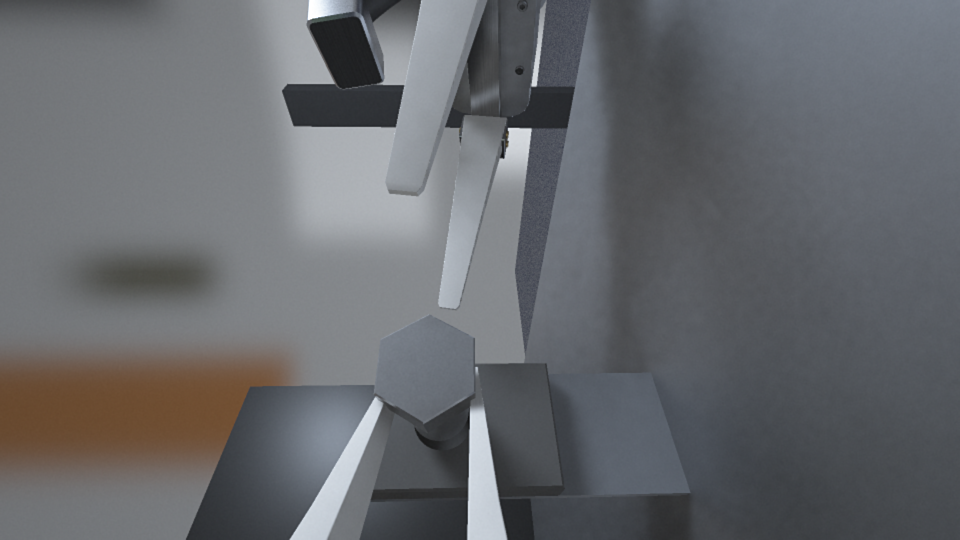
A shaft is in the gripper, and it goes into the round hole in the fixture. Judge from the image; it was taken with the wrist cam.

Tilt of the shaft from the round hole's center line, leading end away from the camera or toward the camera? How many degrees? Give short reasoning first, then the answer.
Leading end at (440, 411)
50 mm back along its center line: (429, 374)
If it were straight, that would be at (432, 355)
The difference has a component of 17.5 px toward the camera
At about 2.69 px/mm, that's 17.5 / 2.69 = 6.5 mm
Its tail end leans asin(6.5 / 50) = 7° that way, so its leading end points away from the camera
Answer: away, 7°
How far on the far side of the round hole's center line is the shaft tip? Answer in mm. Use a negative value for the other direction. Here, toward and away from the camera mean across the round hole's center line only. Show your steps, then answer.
Leading end at (440, 411), round hole at (443, 419)
Gap along the axis ≈ 5.7 mm
Pushed straight in, it lands at (441, 416)
Its miss has a component of 4.0 px away from the camera
Scale that way ≈ 2.22 px/mm
Offset = 4.0 / 2.22 = 1.8 mm
Answer: +1.8
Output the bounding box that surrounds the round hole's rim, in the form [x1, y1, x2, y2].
[414, 392, 472, 450]
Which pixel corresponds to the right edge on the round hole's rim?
(471, 414)
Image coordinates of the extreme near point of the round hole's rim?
(447, 449)
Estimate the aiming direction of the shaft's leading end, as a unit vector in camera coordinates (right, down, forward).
[-0.01, 0.54, 0.84]
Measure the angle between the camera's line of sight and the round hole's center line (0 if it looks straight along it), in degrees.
20°
